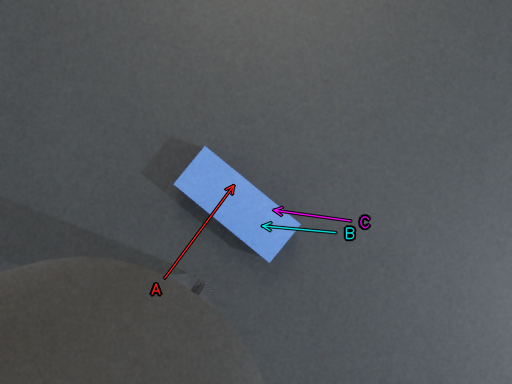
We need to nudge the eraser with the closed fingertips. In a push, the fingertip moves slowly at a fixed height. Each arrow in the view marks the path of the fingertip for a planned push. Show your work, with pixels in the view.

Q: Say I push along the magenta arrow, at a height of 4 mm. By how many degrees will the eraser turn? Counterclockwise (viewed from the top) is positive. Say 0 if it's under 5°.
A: Center of mass: (237, 204)
Path: (350, 220) to (274, 210)
Looking along the push, its line passes 1 mm left of the center of mass.
The fingertip meets that side 59° from head-on, so it slides along it, and the force ends up left of the center of mass.
That turns it clockwise.
Answer: -14
